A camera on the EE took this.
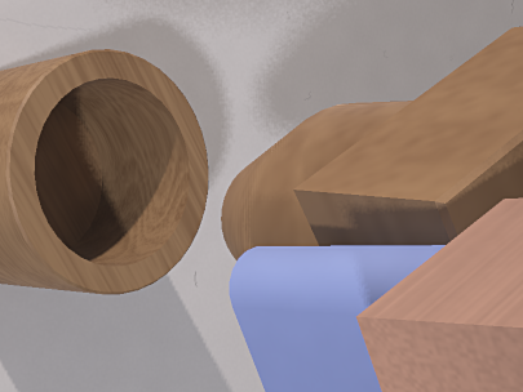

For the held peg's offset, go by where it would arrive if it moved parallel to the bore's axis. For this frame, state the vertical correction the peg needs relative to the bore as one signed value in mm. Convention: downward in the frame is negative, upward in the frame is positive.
+7.1 mm

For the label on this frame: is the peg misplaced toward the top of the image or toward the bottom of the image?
Bottom

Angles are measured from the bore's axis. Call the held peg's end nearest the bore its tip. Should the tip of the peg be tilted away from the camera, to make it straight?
No

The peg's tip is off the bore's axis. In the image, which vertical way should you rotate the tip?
Down

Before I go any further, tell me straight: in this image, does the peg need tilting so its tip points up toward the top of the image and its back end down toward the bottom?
No

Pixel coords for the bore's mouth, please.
[116, 173]

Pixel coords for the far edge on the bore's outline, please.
[189, 172]

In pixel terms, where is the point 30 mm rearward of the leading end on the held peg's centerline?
[424, 235]

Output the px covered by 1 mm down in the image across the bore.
6.2

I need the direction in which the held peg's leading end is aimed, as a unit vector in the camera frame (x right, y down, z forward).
[-0.53, -0.13, 0.84]

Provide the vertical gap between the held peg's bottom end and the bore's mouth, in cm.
3.59 cm

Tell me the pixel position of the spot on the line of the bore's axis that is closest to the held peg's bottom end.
[268, 164]

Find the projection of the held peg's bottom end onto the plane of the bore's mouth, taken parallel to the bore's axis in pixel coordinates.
[118, 216]

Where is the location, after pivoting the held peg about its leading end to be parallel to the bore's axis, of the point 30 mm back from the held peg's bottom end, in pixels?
[452, 215]
